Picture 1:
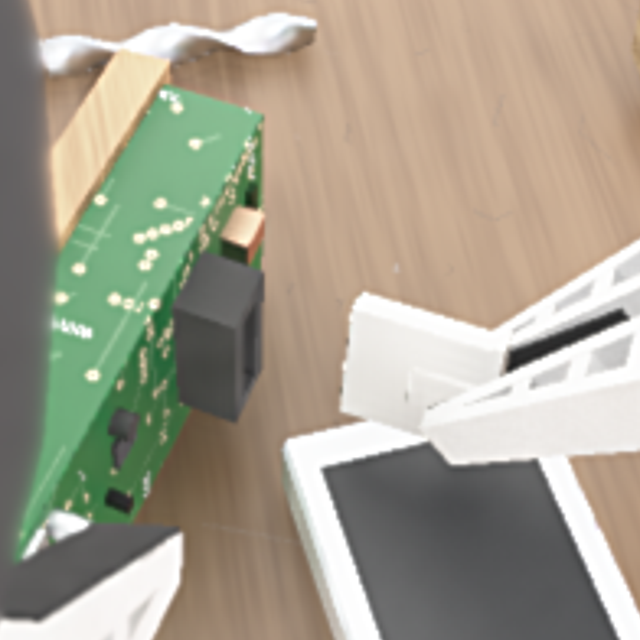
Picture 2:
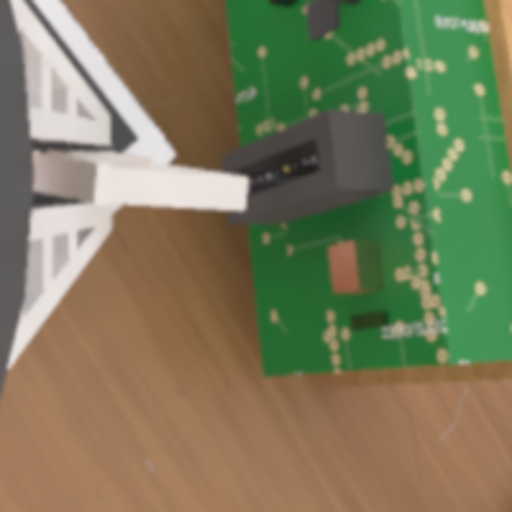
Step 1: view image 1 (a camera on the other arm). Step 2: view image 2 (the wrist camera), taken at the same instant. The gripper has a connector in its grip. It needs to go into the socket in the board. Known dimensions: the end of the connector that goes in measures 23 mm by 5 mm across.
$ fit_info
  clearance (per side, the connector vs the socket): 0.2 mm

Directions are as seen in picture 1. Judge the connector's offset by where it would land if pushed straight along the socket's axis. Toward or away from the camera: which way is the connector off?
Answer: Toward the camera
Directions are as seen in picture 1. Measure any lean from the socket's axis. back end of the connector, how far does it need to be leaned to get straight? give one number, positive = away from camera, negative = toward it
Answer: +4°
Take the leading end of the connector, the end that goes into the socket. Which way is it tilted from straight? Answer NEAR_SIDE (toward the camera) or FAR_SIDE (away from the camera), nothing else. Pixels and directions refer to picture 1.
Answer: FAR_SIDE
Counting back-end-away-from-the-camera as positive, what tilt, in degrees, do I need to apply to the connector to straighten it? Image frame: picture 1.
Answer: 4 degrees
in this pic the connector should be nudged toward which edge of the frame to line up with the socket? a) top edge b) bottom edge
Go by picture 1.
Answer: b
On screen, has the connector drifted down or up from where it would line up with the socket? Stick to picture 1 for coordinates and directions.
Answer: Up
